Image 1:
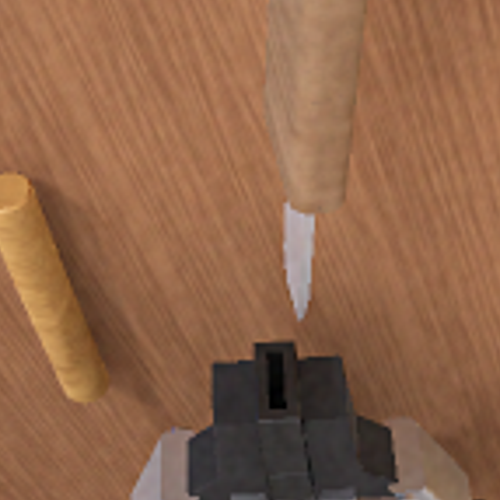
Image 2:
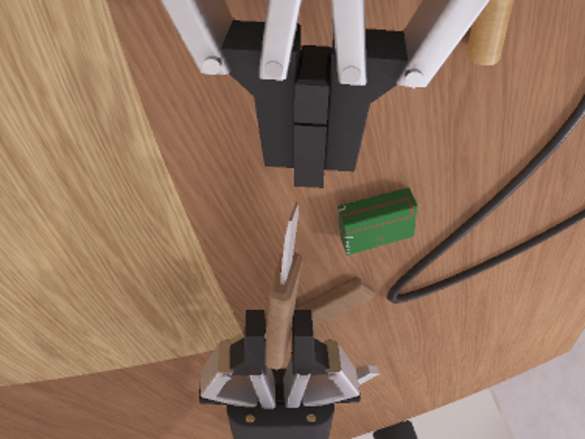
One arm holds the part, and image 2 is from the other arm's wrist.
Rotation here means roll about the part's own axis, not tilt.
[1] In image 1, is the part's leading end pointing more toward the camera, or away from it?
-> away

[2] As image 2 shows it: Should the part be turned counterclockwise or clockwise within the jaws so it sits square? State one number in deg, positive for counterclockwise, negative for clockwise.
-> 16
